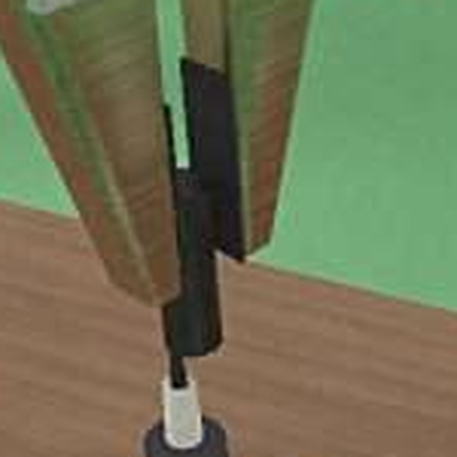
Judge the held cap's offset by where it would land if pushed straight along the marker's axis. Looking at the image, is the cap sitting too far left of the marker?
No
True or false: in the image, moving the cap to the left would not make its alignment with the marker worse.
True
